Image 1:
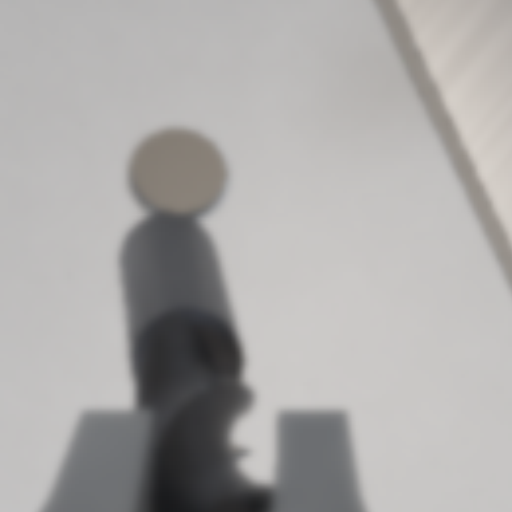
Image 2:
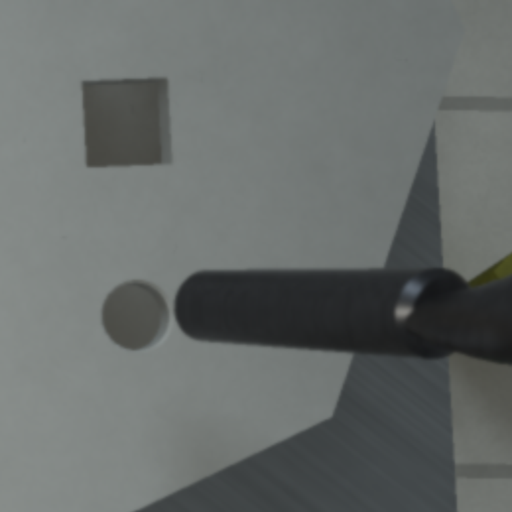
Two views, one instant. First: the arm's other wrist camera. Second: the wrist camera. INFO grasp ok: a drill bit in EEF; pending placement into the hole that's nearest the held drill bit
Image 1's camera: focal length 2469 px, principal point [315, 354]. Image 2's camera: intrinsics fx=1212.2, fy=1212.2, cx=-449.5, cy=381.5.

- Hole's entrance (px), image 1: [178, 176]
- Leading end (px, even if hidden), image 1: [168, 257]
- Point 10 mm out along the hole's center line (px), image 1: [172, 218]
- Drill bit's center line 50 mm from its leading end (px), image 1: [206, 463]
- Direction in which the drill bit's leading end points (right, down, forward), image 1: [-0.10, -0.28, 0.95]
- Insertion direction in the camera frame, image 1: [0.00, -0.40, 0.92]
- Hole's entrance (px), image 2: [137, 316]
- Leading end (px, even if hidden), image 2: [201, 305]
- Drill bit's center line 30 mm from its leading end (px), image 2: [444, 314]
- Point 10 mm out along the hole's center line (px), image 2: [182, 310]
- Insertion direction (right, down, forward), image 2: [-0.02, 0.02, 1.00]
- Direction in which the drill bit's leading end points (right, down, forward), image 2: [-0.15, -0.09, 0.99]
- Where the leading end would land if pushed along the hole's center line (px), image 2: [128, 315]
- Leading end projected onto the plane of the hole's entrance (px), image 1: [178, 188]

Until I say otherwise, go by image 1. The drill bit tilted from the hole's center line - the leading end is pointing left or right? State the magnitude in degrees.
Left, 5 deg

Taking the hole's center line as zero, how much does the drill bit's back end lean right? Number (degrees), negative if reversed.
+5

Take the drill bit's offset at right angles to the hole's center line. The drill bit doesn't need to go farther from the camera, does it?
No, it doesn't.

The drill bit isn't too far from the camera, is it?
Yes, it is.

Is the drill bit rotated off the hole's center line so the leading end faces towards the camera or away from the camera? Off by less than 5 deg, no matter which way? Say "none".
Away

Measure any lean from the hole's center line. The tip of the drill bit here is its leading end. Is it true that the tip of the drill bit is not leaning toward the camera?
Yes
